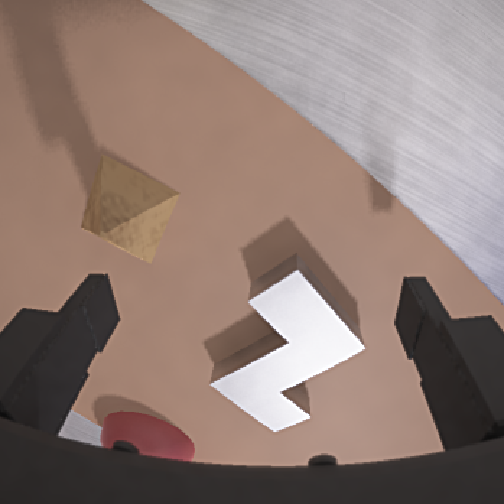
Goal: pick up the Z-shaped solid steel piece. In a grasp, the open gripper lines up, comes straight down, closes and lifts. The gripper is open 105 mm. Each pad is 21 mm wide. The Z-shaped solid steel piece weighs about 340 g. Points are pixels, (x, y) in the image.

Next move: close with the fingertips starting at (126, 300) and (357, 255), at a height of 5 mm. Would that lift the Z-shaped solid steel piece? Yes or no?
No
